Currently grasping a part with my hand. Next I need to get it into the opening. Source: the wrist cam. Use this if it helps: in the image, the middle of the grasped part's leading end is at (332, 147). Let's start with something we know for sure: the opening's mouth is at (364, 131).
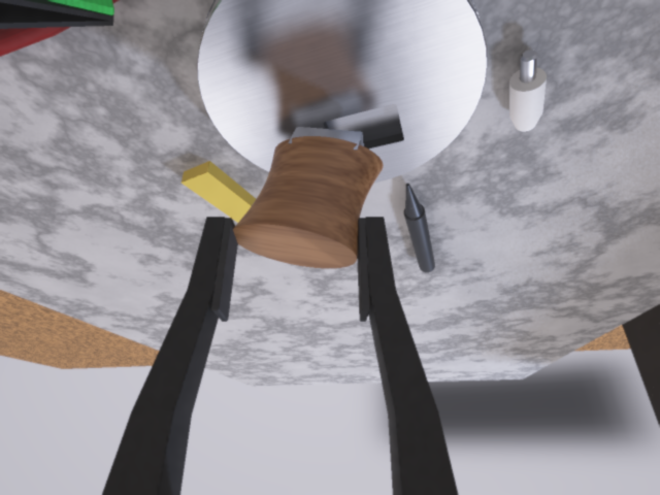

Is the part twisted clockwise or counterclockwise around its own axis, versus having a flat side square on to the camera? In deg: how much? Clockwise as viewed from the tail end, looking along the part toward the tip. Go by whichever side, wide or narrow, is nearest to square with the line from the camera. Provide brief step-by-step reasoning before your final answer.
Across its tip, its midline runs from (302, 144) to (362, 149)
Square to the camera, that would run from (302, 134) to (360, 159)
So it's rolled about 24° counterclockwise
Answer: Counterclockwise, 24 degrees
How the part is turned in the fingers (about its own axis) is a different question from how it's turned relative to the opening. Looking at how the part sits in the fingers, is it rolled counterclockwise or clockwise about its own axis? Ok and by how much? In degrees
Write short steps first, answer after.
Across its tip, its midline runs from (302, 144) to (362, 149)
Square in the fingers, that would run from (302, 141) to (362, 152)
So it's rolled about 7° counterclockwise
Answer: Counterclockwise, 7 degrees
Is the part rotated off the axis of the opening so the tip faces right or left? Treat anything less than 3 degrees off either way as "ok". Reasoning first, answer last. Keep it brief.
Tip at (332, 147)
50 mm back along its center line: (292, 243)
If it were straight, that would be at (332, 255)
The difference has a component of 38.0 px left
At about 2.88 px/mm, that's 38.0 / 2.88 = 13.2 mm
Its tail end leans asin(13.2 / 50) = 15° that way, so its tip points right
Answer: Right
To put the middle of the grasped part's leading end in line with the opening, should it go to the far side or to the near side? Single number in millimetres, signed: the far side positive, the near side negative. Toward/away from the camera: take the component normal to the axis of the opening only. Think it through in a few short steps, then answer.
Tip at (332, 147), opening at (364, 131)
Gap along the axis ≈ 4.7 mm
Pushed straight in, it lands at (332, 138)
Its miss has a component of 5.1 px to the far side
Scale that way ≈ 1.76 px/mm
Offset = 5.1 / 1.76 = 2.9 mm
Answer: -2.9
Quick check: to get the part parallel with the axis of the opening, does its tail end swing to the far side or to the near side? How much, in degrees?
Far side, 7 degrees
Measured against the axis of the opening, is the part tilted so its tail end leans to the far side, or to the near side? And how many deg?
Near side, 7 degrees
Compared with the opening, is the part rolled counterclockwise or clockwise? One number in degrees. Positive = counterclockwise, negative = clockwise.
-11
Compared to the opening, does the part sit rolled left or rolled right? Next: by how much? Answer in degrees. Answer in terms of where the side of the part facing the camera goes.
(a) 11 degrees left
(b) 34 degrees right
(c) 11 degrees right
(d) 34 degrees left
c
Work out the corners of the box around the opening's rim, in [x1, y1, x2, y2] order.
[322, 103, 404, 156]
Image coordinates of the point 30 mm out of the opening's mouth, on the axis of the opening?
(368, 191)
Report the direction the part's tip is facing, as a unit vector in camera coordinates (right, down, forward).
[0.27, -0.80, 0.54]
